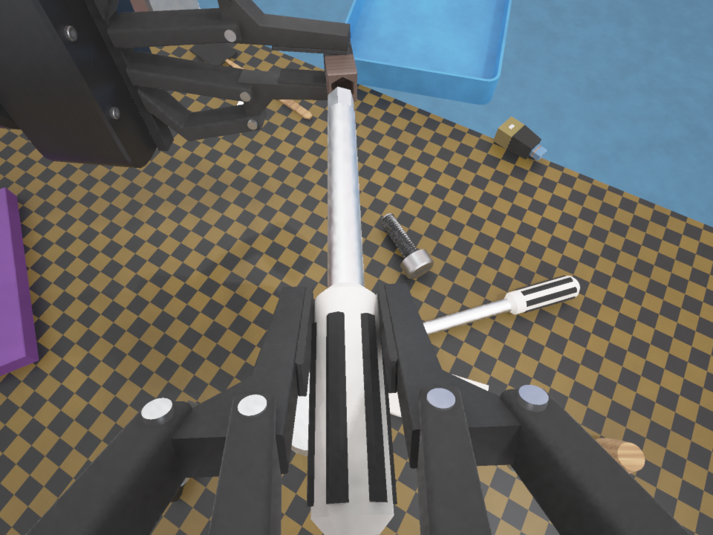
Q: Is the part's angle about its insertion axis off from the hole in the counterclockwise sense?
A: Yes.
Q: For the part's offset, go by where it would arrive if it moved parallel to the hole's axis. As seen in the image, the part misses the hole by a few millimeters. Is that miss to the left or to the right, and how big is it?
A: To the left, 1.3 mm
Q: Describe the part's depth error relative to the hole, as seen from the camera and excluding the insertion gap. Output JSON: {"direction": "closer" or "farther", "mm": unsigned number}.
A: {"direction": "closer", "mm": 4.1}
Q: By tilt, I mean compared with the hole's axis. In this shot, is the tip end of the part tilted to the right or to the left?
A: It's tilted to the right.
